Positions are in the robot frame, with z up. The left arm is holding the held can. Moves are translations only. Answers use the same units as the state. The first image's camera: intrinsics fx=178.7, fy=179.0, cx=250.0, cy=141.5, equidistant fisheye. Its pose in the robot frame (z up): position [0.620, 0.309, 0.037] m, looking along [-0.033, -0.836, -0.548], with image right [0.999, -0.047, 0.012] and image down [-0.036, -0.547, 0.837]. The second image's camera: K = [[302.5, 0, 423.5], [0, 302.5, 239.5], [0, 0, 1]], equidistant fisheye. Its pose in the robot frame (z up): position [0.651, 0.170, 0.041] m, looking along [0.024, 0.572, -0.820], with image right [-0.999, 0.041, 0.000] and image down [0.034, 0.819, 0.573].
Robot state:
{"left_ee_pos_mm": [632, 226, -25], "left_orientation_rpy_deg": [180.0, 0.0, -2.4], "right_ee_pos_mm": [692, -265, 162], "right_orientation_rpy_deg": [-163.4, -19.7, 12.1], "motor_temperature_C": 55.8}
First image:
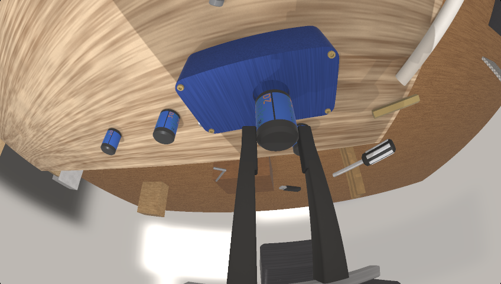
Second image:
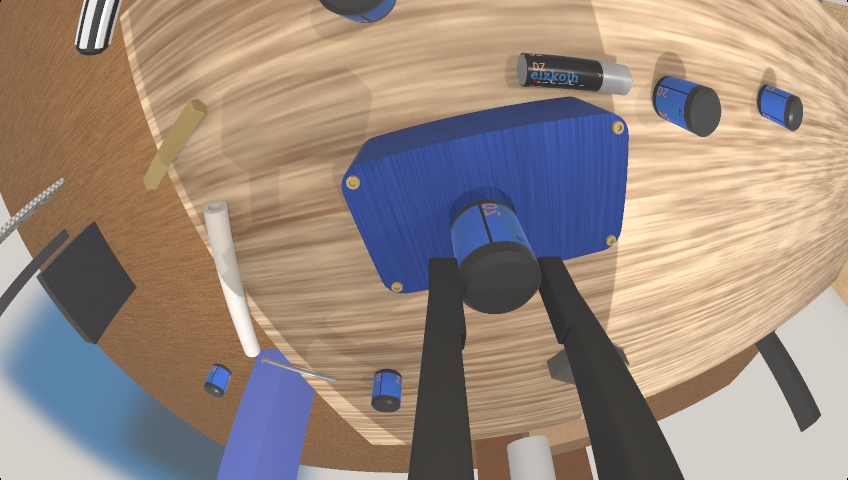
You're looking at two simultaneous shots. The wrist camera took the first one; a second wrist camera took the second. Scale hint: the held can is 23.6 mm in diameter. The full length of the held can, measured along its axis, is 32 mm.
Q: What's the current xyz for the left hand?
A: [632, 226, -25]
